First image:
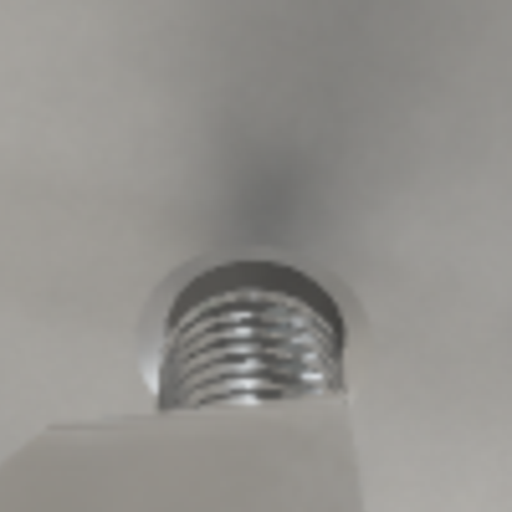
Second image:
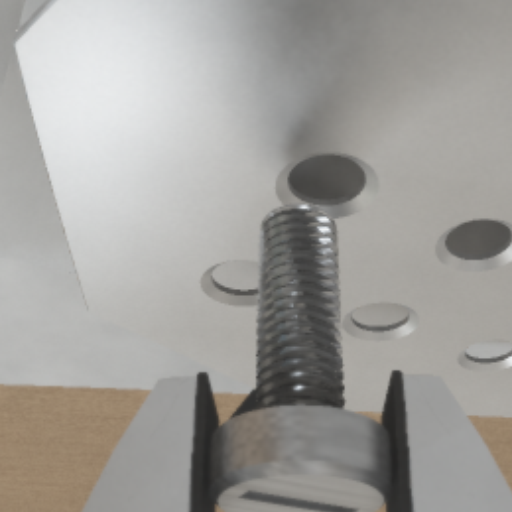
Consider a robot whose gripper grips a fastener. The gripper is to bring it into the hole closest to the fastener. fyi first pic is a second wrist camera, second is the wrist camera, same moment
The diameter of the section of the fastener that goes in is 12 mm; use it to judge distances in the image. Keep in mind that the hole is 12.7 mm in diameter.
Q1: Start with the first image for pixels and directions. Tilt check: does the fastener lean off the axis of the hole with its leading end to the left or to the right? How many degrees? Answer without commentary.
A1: 3° left
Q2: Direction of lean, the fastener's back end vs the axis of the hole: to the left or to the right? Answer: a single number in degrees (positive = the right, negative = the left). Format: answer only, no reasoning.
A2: 3
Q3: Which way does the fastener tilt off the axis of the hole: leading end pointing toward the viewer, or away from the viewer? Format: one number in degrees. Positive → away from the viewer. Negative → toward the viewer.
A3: 1
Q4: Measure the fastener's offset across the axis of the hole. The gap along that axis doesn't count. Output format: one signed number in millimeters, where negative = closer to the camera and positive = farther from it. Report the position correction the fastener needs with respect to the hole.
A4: 4.8
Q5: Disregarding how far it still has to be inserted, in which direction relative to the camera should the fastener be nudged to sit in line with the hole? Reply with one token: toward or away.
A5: away
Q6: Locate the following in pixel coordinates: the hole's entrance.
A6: (254, 347)
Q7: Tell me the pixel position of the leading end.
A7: (252, 362)
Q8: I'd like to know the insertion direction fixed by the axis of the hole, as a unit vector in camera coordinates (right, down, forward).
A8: [0.05, -0.32, 0.95]
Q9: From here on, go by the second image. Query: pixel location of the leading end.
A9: (298, 227)
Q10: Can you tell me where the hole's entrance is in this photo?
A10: (327, 187)
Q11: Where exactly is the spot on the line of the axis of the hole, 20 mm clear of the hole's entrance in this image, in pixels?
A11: (331, 290)
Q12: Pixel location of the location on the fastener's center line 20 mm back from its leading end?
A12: (299, 338)
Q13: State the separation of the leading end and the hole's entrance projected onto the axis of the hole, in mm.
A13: 9.1
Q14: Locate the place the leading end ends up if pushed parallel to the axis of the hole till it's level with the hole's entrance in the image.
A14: (297, 183)
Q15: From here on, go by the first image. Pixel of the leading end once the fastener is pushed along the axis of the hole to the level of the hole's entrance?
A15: (259, 289)
